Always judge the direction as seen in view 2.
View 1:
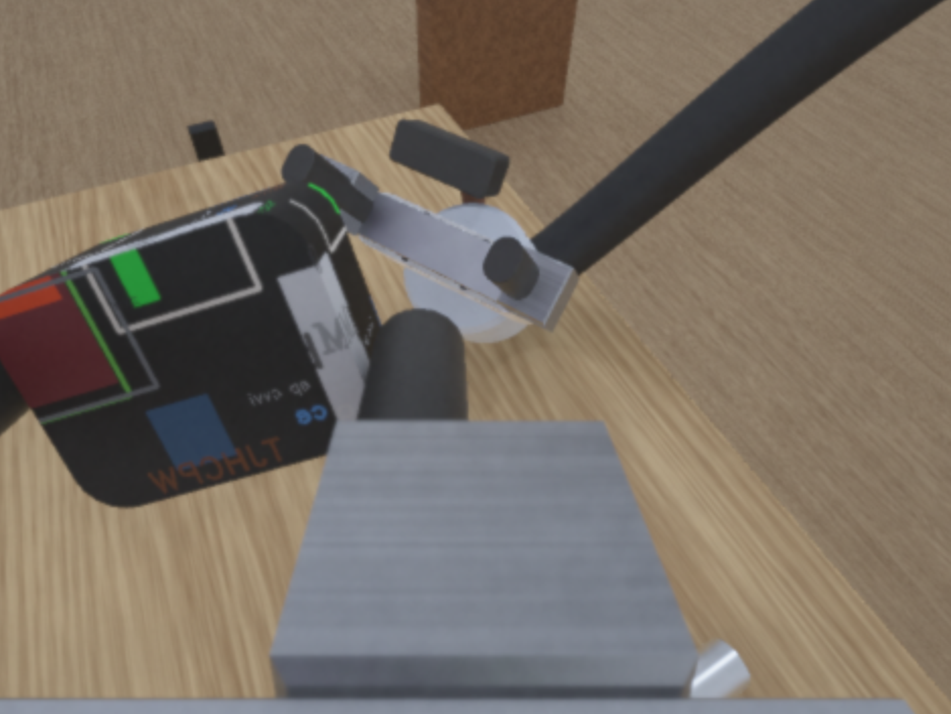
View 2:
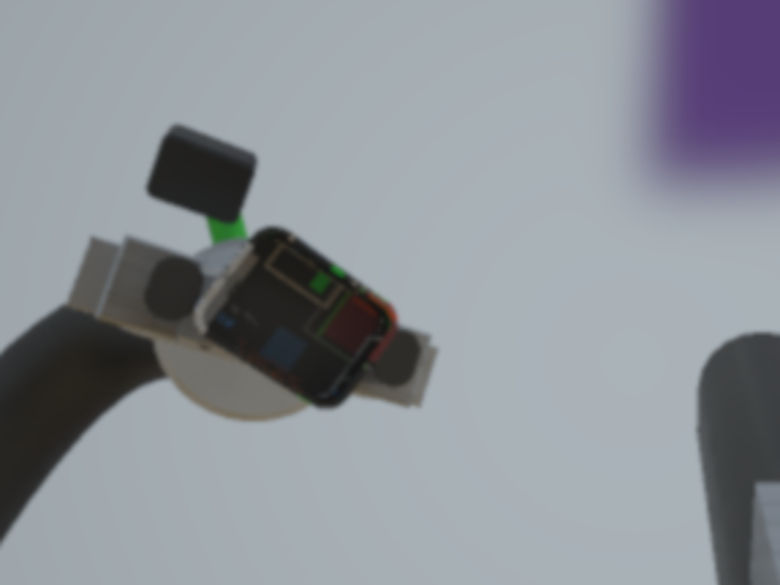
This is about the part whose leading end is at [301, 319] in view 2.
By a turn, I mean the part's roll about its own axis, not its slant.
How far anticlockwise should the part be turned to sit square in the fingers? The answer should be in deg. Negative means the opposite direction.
17
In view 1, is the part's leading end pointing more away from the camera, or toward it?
Away
